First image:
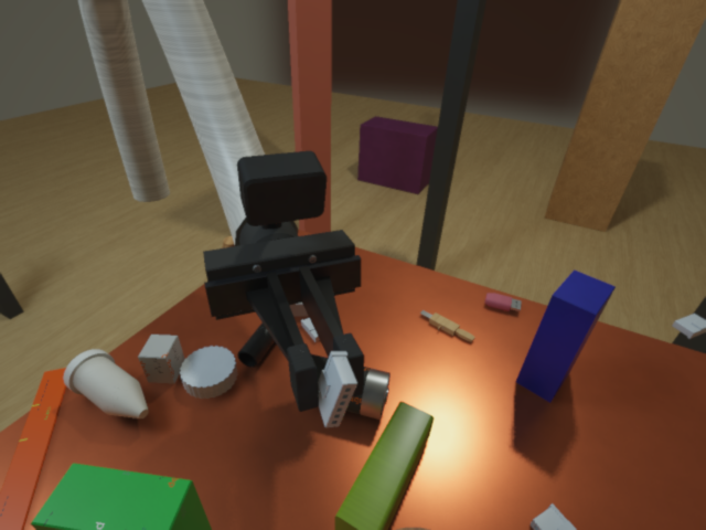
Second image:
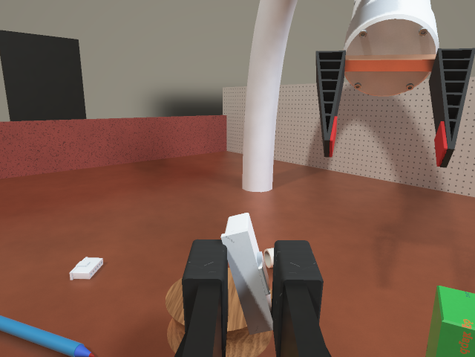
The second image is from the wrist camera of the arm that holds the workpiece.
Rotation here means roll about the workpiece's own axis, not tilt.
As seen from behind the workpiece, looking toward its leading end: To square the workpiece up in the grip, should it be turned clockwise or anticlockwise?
clockwise
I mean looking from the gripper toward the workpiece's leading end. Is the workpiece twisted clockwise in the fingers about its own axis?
no
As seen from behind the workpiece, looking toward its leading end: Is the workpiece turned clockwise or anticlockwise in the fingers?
anticlockwise
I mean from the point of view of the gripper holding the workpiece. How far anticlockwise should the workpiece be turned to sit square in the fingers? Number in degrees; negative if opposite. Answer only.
-15
